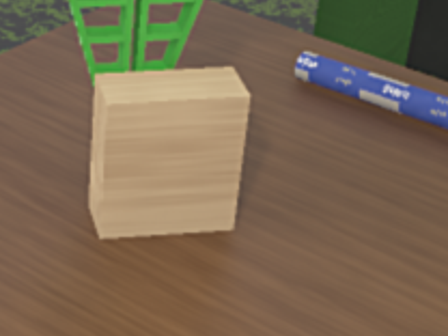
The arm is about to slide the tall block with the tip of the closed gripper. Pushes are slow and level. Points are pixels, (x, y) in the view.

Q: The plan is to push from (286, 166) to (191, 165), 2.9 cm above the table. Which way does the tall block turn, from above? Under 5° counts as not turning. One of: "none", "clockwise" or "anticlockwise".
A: none
